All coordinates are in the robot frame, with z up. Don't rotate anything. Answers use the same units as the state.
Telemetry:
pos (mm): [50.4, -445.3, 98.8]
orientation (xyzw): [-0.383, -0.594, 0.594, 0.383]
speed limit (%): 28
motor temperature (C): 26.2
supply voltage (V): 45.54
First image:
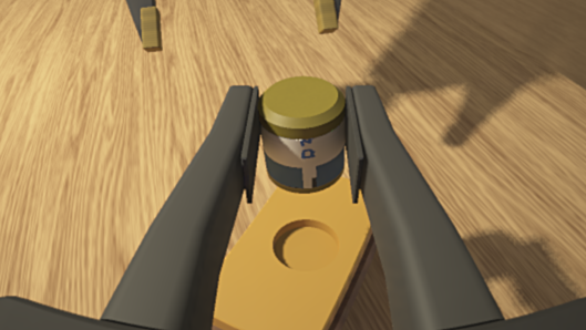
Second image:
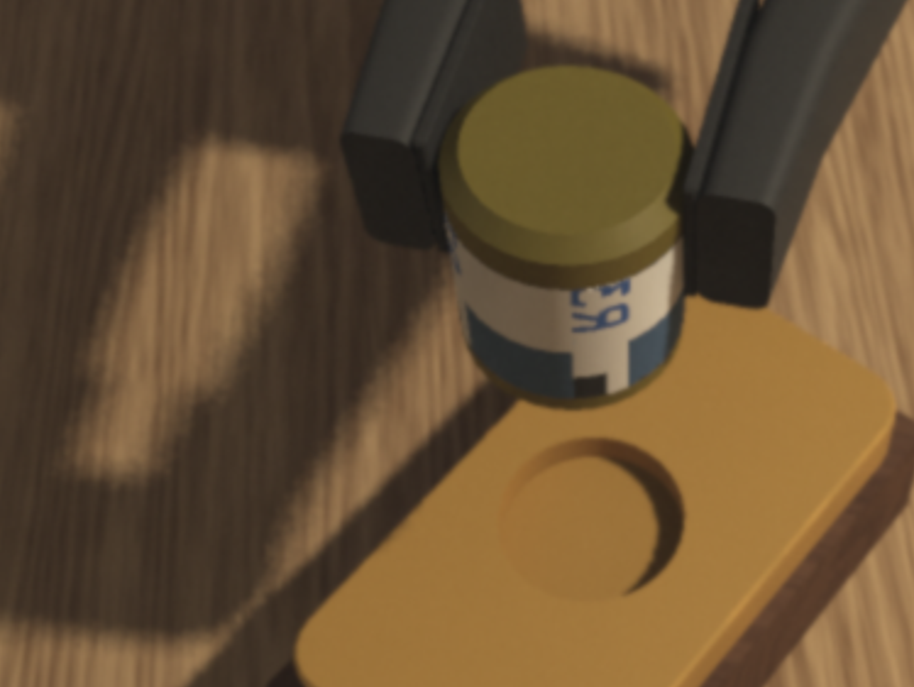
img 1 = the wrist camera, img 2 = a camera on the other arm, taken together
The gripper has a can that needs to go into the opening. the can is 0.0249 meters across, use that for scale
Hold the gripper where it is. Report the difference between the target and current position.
[0.0, 0.0, 0.0]
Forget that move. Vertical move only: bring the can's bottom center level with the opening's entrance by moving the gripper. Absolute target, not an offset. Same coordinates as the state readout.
[50.4, -445.3, 55.5]
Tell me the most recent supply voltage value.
45.54 V
